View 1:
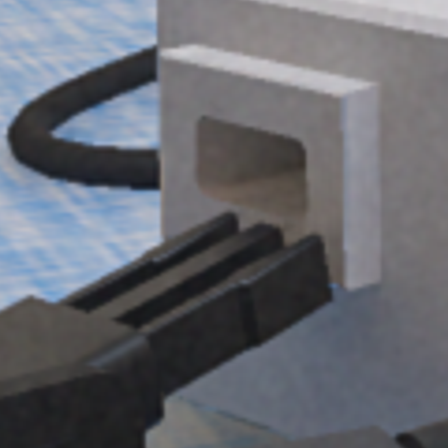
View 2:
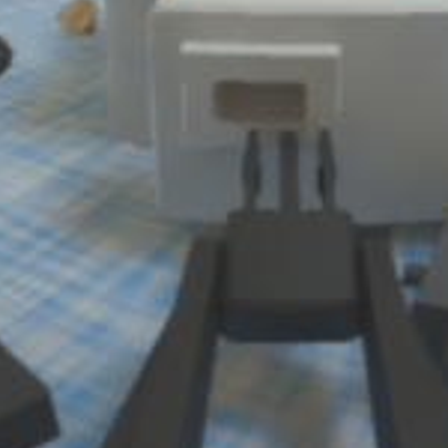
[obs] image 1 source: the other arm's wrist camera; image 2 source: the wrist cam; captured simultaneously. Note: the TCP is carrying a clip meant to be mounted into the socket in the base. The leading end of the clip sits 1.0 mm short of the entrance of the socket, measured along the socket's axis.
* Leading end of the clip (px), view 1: x=279, y=255
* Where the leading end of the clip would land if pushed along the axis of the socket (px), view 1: x=286, y=253
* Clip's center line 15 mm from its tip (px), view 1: x=169, y=316
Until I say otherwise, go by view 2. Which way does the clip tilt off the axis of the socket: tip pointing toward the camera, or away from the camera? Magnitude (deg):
11° toward
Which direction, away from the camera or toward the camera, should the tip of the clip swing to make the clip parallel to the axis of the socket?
Away
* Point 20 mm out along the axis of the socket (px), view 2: x=253, y=149
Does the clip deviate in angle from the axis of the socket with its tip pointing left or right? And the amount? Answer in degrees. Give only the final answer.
1° left
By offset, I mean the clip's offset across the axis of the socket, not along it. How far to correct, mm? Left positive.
6.0 mm
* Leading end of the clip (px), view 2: x=288, y=143
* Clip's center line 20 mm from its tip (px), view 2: x=289, y=212
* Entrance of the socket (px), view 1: x=250, y=168
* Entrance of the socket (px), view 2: x=259, y=103
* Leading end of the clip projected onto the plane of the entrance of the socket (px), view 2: x=288, y=141
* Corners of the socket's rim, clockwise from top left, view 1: x=194, y=113, x=306, y=140, x=307, y=224, x=196, y=194
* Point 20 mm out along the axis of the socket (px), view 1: x=96, y=208
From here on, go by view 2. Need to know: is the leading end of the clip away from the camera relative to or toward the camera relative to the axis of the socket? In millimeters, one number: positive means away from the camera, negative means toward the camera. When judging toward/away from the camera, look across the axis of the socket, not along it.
+7.9
